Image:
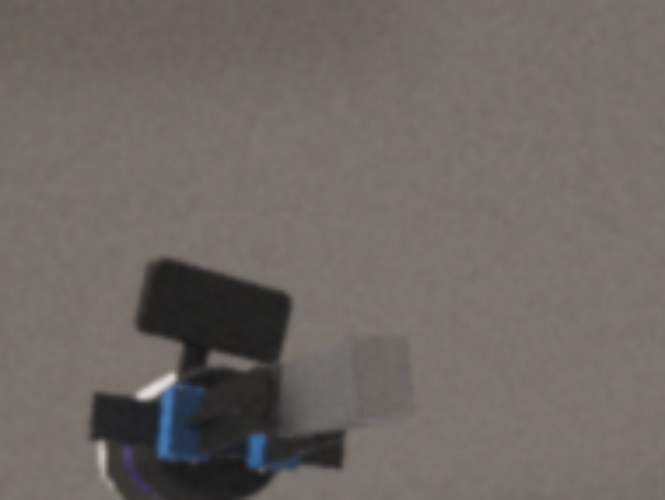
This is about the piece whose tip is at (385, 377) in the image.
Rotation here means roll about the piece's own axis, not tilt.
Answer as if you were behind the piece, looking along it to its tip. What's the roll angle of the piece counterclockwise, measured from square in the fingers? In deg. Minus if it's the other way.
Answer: -11.1
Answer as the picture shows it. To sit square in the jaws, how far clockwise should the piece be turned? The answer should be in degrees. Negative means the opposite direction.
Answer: +11.1
